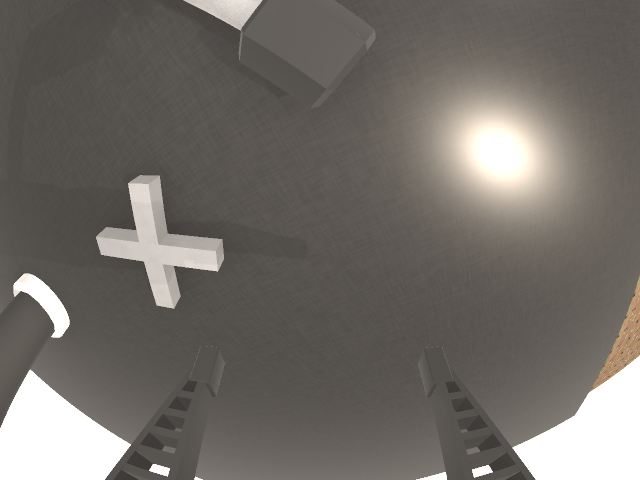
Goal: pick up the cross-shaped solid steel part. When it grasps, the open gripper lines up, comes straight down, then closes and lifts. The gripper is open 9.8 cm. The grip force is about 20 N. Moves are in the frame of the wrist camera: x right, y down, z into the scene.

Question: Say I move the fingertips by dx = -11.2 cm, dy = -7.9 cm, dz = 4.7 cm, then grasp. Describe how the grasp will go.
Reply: It's held firmly, and lifts cleanly.
